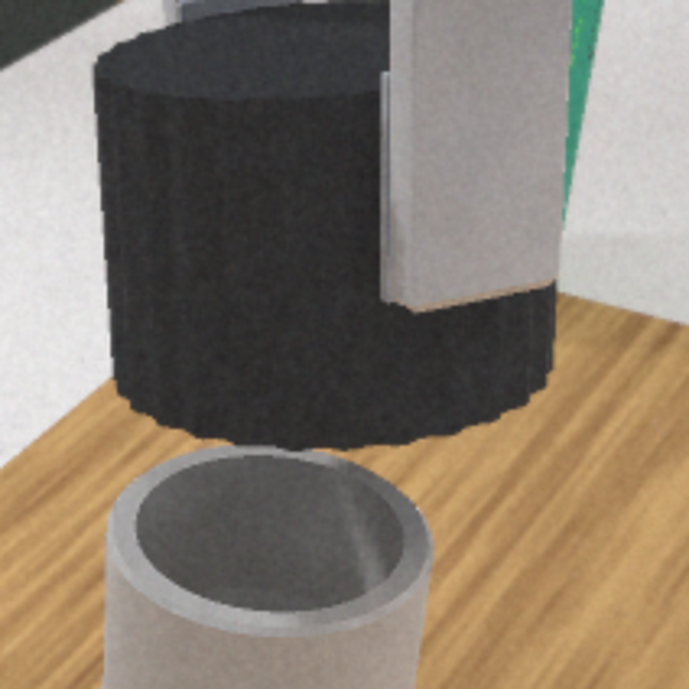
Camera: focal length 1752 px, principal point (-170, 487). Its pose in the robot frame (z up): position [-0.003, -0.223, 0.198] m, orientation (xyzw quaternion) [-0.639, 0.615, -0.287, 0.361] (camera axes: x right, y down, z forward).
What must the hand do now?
Tilt the gripped workpiece's top 5.6° to the right and 9.4° toward the viewer, pivoting on its bottom. Move the gripped workpiece 3 mm to the left and 2 mm toward the viewer. Then slide it straight on.

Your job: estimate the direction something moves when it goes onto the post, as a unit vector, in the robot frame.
[0.00, 0.00, -1.00]

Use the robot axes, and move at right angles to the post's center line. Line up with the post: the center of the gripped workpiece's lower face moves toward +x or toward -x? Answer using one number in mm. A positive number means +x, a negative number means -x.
-2

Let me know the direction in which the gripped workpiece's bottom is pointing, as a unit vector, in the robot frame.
[-0.18, -0.07, -0.98]

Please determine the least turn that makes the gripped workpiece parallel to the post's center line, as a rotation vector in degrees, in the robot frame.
[4, -10, 0]
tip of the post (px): (267, 529)
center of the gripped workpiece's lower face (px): (325, 364)
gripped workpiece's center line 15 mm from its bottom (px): (323, 172)
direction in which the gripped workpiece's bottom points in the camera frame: [0.13, 0.90, 0.41]

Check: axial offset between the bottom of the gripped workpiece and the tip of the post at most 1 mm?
no
